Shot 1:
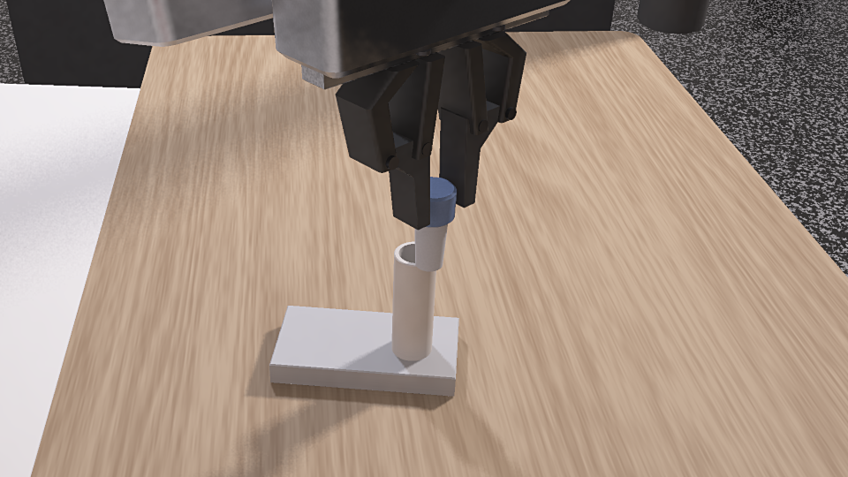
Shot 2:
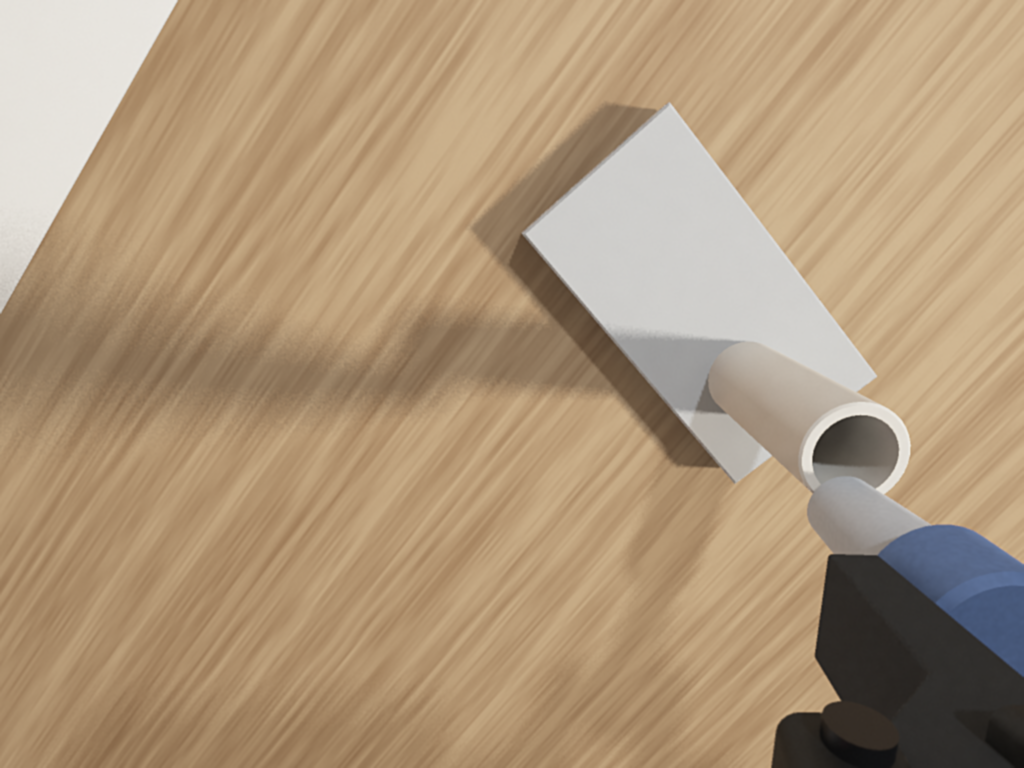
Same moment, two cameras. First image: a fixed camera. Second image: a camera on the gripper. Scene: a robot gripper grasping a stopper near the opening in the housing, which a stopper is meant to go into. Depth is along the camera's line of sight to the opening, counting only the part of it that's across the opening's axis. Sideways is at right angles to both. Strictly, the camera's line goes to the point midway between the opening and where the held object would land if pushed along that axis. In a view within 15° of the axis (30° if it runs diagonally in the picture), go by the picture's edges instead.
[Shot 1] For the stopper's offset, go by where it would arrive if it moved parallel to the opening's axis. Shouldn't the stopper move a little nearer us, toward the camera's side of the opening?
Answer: No

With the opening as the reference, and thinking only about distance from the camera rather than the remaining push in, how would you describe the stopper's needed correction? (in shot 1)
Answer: Further from the camera

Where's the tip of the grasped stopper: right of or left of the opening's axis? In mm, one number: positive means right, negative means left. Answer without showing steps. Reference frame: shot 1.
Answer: 5.3

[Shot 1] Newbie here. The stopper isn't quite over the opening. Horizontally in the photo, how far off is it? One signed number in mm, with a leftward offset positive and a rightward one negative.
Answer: -5.3 mm

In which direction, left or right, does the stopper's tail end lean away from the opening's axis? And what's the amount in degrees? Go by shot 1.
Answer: 0°

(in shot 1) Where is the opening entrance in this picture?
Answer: (415, 253)

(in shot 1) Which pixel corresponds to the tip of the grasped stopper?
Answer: (429, 263)

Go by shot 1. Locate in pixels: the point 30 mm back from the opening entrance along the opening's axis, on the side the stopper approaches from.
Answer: (418, 187)

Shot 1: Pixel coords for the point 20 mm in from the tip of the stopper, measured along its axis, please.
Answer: (431, 219)

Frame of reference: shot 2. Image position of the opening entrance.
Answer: (855, 456)

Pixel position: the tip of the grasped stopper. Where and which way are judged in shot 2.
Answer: (841, 508)

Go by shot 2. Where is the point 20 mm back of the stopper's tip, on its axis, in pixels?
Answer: (919, 577)

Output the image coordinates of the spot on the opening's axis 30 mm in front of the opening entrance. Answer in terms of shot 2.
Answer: (997, 556)

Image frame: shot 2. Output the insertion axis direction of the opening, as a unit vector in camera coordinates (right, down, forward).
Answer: [0.00, -0.25, 0.97]

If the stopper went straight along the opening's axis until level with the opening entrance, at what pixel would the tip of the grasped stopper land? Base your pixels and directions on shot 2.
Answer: (840, 507)

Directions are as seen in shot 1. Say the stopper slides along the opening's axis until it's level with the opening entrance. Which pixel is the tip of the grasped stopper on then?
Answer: (429, 263)
